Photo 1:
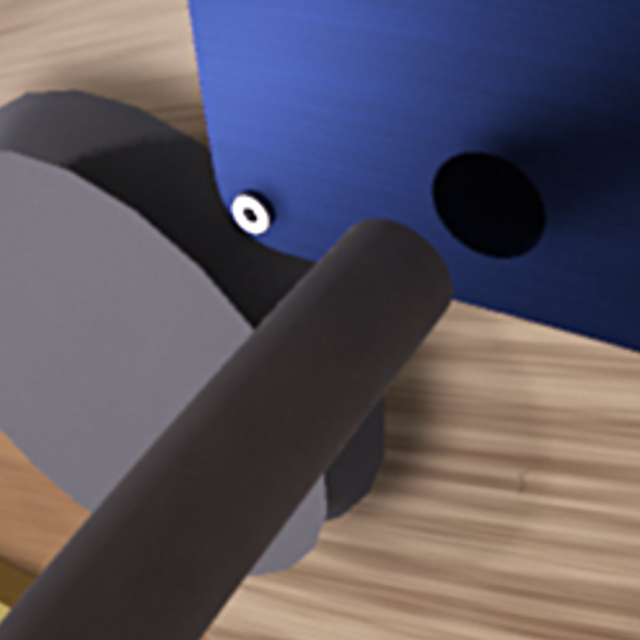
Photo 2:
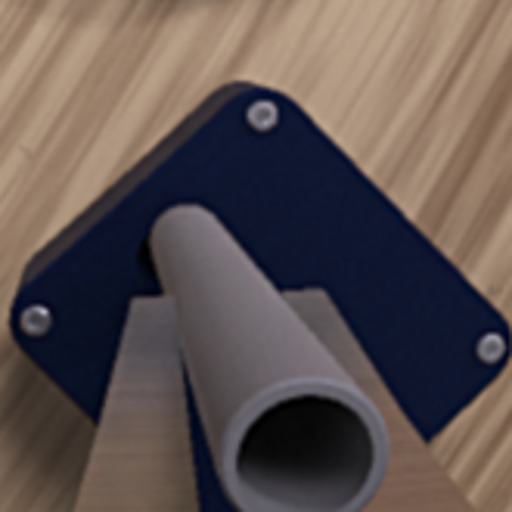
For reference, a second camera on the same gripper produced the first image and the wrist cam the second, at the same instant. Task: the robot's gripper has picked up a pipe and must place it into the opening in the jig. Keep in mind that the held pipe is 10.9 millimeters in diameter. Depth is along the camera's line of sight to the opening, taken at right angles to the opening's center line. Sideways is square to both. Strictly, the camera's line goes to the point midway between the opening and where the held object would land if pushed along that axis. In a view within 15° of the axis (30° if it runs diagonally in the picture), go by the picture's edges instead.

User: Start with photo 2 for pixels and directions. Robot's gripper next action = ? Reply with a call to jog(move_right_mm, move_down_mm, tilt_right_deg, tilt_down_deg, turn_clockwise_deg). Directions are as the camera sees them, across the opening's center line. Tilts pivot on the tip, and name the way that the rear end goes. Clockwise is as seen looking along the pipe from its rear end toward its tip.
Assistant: jog(-1.8, 4.5, 0, 2, 0)
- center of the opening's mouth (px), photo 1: [487, 206]
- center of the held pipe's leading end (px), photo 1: [396, 271]
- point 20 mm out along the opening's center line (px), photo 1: [380, 341]
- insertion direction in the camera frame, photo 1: [0.39, -0.61, 0.69]
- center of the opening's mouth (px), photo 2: [171, 258]
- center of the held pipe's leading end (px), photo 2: [186, 240]
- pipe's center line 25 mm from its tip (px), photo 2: [199, 264]
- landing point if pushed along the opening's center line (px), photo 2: [182, 231]
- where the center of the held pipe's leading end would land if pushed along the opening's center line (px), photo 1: [444, 214]

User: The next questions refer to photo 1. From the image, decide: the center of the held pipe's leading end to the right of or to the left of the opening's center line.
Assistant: left
